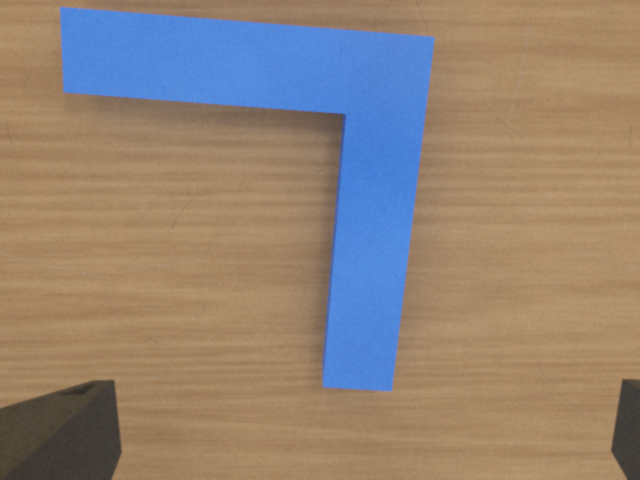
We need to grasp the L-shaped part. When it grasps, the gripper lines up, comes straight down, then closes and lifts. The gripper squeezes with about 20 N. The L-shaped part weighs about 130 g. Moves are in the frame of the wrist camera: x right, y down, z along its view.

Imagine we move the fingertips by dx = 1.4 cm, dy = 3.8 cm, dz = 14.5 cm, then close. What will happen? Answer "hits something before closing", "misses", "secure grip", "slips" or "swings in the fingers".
misses
